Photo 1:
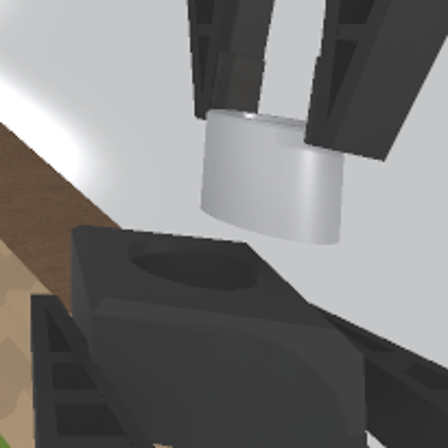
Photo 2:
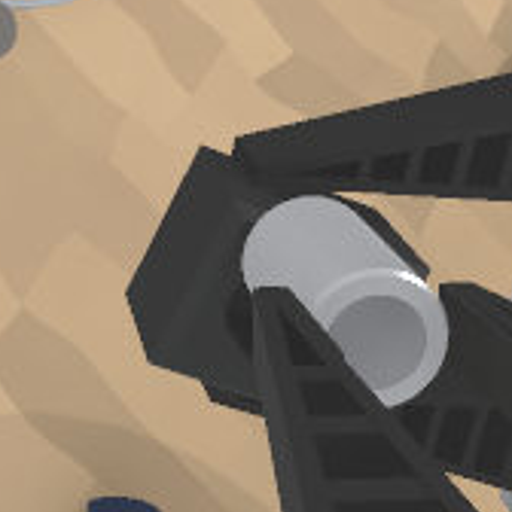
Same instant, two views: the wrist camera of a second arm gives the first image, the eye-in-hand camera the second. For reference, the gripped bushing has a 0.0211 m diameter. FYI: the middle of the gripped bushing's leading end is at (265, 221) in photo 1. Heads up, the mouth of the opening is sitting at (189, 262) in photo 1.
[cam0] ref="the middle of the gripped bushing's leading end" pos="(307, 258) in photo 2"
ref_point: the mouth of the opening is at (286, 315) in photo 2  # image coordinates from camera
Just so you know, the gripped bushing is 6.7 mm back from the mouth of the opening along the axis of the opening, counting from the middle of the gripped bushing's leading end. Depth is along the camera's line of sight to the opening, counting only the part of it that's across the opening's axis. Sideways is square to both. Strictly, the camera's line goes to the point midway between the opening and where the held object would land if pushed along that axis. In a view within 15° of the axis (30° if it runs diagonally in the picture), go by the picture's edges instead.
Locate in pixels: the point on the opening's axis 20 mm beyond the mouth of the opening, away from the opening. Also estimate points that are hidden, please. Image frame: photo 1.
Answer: (187, 151)
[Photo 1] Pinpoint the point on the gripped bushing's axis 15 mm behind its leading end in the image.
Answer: (270, 141)
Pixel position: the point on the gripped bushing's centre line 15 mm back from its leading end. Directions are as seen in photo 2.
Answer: (358, 322)
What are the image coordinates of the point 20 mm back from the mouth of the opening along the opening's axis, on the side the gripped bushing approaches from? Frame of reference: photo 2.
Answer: (345, 416)
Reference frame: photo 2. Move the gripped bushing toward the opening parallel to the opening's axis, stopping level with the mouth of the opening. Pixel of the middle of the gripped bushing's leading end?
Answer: (288, 231)
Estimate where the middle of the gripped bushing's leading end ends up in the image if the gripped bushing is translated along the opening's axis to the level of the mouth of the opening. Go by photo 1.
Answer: (266, 258)
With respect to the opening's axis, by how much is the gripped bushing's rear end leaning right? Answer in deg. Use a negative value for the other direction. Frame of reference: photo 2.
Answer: 3
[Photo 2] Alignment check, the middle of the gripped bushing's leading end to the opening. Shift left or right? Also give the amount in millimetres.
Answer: Left, 7.9 mm
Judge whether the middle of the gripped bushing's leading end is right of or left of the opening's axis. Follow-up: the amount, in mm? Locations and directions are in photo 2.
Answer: Right, 7.9 mm
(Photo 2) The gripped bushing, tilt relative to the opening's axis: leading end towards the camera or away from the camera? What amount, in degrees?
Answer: Away, 4°
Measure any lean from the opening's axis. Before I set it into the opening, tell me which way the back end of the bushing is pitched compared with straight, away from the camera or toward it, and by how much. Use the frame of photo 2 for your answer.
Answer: Toward the camera by 4°
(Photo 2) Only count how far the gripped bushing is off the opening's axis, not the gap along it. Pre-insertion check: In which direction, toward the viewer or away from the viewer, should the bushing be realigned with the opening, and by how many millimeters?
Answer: Away from the viewer, 14.3 mm
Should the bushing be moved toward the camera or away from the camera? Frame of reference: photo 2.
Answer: away from the camera
